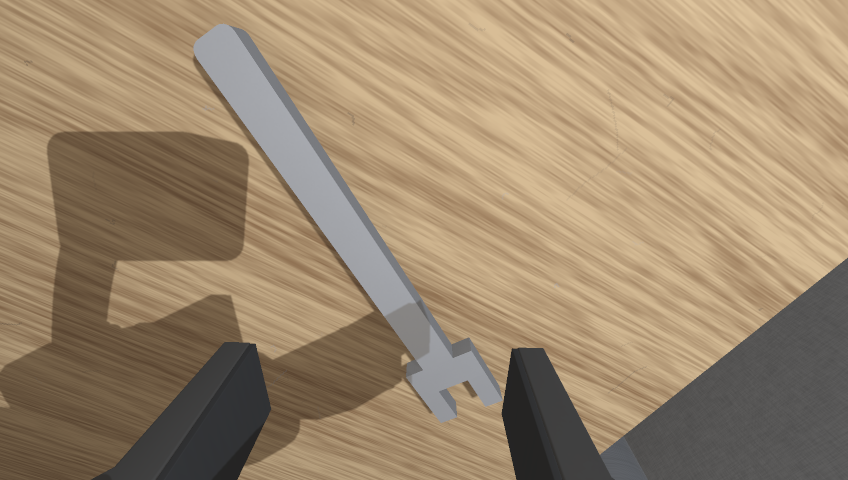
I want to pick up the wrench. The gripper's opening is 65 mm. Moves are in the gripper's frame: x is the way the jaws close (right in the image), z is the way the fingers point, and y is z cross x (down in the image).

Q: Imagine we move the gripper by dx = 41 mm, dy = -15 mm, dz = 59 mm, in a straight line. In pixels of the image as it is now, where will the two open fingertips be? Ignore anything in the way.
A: [422, 238] and [581, 241]

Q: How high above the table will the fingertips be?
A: -4 mm

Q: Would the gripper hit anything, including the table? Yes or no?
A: Yes
